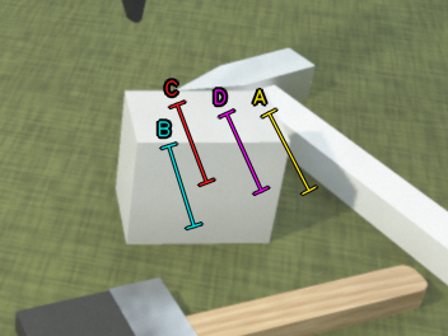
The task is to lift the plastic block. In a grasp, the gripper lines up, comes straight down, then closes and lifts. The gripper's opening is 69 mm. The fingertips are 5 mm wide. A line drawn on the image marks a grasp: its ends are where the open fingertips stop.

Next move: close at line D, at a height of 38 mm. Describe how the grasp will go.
It's held firmly, and lifts cleanly.
